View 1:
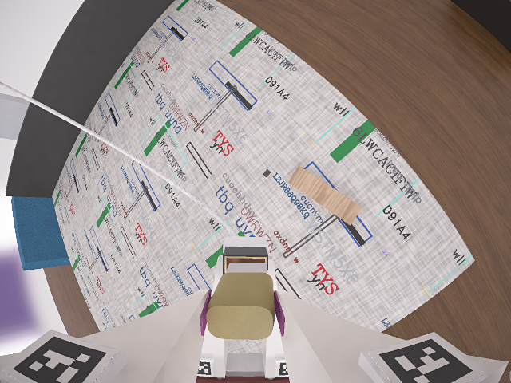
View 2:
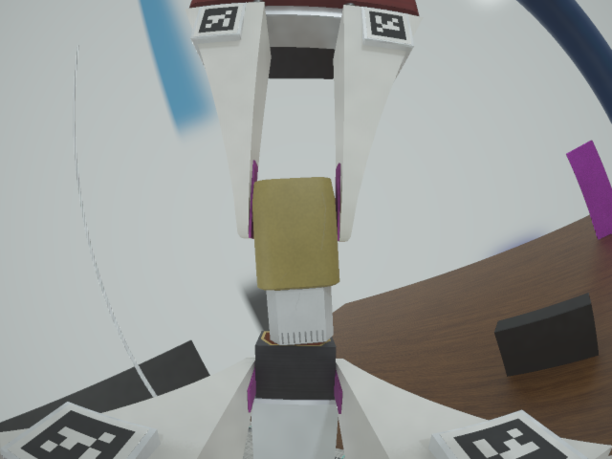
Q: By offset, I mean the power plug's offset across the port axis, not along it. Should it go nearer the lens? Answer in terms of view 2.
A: No

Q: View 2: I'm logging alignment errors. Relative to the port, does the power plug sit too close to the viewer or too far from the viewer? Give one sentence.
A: It sits too close to the viewer.

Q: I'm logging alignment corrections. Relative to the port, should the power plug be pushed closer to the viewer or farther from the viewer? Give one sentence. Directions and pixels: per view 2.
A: It should be pushed farther from the viewer.

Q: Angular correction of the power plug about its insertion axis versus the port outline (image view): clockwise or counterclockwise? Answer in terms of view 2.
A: clockwise

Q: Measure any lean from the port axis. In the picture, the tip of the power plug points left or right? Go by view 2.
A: right

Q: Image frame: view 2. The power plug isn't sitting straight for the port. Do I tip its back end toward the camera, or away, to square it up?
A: Away

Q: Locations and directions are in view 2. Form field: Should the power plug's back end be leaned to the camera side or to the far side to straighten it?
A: The back end should be leaned 3° to the far side.

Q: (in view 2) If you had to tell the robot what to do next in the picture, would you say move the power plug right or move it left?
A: I'd say move it left.
